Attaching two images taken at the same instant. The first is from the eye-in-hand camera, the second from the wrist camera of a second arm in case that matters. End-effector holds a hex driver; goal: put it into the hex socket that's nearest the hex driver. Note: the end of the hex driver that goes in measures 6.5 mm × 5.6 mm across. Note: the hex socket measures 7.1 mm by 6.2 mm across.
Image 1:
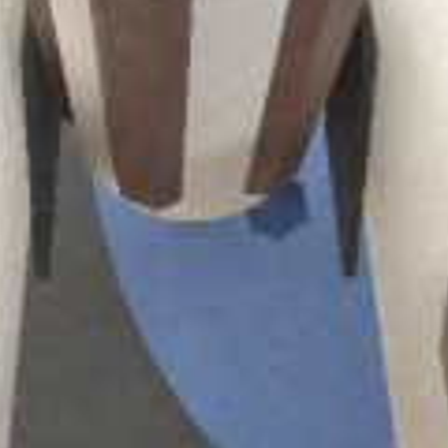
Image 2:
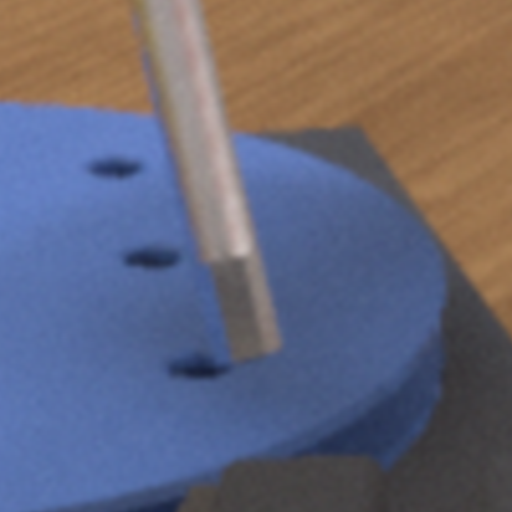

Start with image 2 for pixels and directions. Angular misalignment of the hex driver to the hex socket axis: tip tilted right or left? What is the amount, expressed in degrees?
Right, 12 deg
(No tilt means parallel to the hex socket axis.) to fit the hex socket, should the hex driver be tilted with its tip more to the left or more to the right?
left
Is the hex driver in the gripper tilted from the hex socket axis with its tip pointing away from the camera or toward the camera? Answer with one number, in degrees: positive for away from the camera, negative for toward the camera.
-17
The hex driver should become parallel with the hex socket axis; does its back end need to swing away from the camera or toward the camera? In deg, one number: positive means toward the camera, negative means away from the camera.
17
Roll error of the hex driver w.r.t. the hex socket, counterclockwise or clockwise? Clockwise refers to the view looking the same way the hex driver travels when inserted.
Counterclockwise
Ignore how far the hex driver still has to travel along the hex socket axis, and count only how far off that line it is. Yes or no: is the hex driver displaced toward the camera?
Yes
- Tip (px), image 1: [185, 209]
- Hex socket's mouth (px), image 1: [274, 205]
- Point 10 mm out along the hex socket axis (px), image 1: [242, 188]
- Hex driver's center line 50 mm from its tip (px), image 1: [194, 75]
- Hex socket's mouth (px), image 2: [199, 363]
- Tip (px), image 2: [249, 359]
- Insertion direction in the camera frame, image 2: [-0.02, 0.91, 0.42]
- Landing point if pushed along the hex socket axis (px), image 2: [249, 390]
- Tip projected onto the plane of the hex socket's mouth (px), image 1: [196, 214]
